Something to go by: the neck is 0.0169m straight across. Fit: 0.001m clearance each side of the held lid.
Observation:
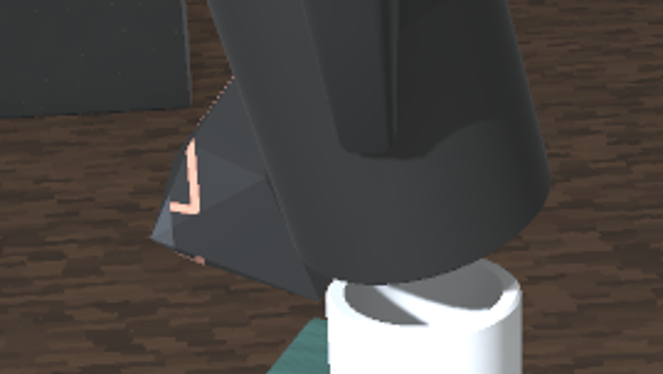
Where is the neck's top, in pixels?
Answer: (423, 290)
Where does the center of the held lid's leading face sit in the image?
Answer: (421, 207)
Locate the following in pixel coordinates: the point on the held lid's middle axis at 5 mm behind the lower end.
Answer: (406, 158)
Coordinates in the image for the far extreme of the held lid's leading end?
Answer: (416, 141)
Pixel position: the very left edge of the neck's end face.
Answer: (326, 292)
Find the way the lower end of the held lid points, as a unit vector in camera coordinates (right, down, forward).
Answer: [0.25, 0.74, 0.62]
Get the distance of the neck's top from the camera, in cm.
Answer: 18.7 cm
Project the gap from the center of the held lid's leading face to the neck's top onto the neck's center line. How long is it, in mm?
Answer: 6.6 mm
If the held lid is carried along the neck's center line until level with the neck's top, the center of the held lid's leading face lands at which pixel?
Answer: (423, 276)
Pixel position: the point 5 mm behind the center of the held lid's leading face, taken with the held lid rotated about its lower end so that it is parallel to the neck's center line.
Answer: (420, 153)
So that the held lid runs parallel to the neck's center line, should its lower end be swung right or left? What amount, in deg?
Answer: 13° left
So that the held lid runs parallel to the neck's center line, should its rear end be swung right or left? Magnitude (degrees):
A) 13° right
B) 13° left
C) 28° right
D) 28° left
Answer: A
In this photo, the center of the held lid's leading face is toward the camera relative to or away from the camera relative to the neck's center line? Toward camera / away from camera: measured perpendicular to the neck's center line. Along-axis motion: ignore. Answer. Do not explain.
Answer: Away
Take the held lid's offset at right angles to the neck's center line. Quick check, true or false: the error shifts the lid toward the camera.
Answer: False
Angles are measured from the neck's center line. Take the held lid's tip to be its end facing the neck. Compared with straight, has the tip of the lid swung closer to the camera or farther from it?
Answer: farther
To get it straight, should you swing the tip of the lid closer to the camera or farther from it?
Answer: closer
